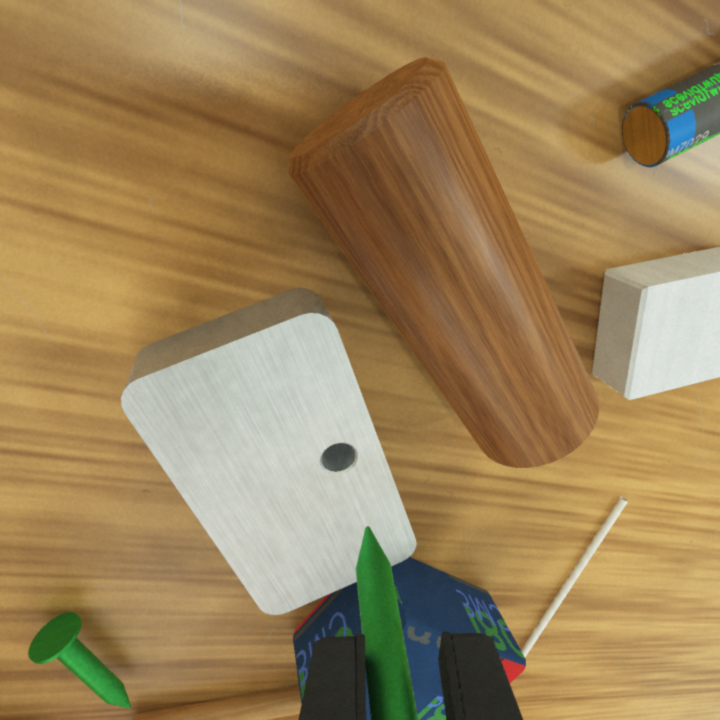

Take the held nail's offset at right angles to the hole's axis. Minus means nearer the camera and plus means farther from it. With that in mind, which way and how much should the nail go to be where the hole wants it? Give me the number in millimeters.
+4.1 mm
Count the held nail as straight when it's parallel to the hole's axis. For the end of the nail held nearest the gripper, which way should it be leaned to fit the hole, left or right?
right
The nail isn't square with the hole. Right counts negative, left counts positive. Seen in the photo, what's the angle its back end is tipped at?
9°
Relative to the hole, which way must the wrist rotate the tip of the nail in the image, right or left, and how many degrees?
Left, 9 degrees
